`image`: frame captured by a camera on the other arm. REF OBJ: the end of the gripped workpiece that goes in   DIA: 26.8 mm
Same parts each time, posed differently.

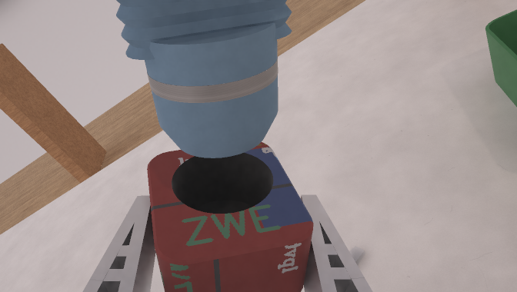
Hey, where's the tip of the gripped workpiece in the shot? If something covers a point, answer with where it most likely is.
[220, 133]

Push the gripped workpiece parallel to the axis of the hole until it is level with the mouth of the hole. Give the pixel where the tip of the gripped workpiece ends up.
[223, 199]

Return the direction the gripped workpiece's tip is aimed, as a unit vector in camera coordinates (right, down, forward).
[0.09, 0.80, 0.59]

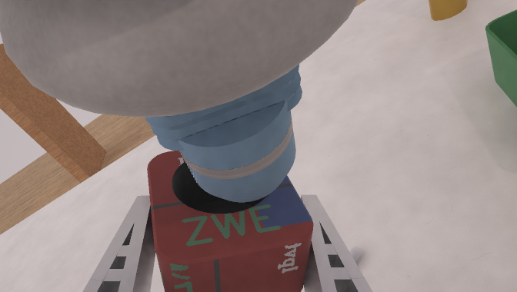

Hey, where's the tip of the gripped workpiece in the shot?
[246, 168]

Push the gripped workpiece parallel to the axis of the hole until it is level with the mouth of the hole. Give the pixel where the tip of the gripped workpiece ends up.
[246, 190]

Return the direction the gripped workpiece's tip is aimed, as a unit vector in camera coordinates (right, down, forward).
[0.24, 0.58, 0.78]

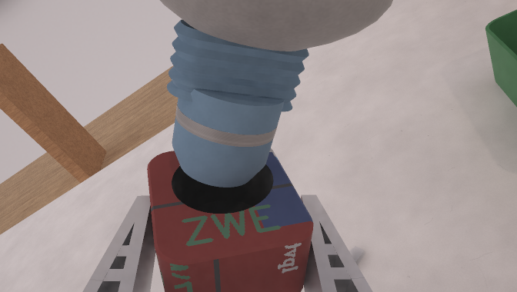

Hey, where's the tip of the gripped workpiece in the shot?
[216, 166]

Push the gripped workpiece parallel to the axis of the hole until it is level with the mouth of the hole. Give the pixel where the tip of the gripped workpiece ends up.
[216, 174]

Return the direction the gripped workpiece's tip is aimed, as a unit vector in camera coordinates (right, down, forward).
[-0.20, 0.83, 0.52]

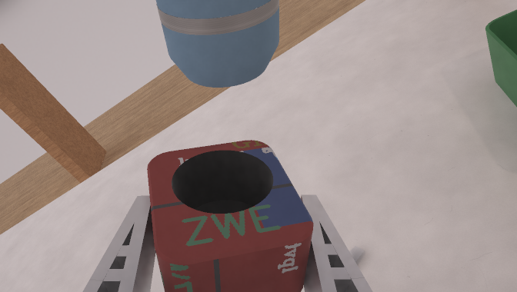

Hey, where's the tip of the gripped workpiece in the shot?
[225, 64]

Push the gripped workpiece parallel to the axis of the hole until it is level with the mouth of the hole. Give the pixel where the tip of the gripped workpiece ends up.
[228, 162]

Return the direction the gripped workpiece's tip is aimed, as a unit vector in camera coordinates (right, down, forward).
[0.10, 0.69, 0.71]
